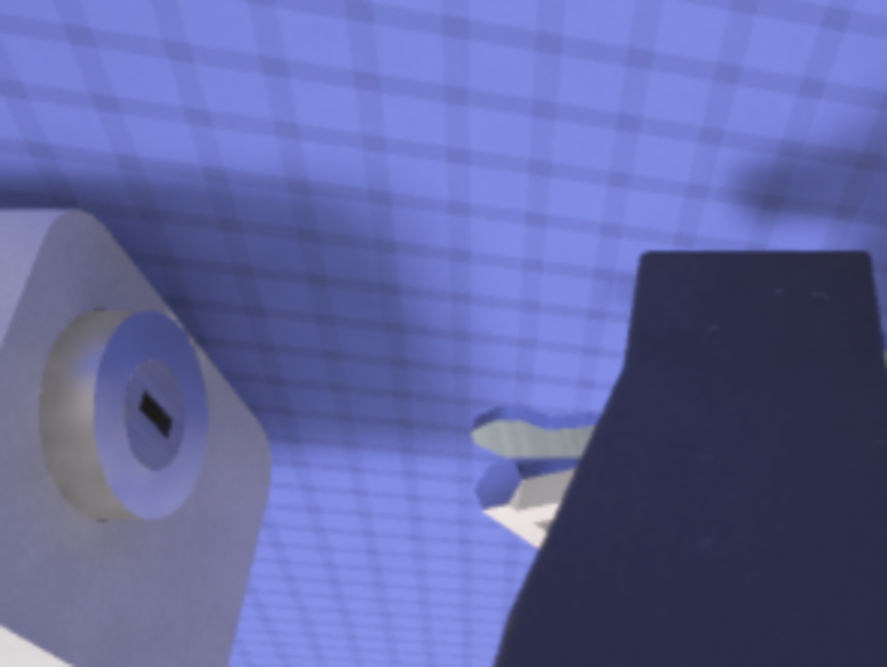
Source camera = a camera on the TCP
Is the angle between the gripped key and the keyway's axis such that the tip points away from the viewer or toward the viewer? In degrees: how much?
0°
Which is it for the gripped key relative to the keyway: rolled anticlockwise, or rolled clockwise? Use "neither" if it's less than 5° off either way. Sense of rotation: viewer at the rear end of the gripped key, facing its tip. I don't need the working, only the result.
Clockwise
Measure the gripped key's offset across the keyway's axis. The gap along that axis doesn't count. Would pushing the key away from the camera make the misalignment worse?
Yes
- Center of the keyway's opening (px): [155, 414]
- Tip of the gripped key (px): [474, 430]
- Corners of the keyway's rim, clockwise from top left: [144, 389], [173, 420], [167, 439], [137, 409]
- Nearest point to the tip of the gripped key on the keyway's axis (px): [470, 413]
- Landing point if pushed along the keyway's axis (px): [164, 431]
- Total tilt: 0°
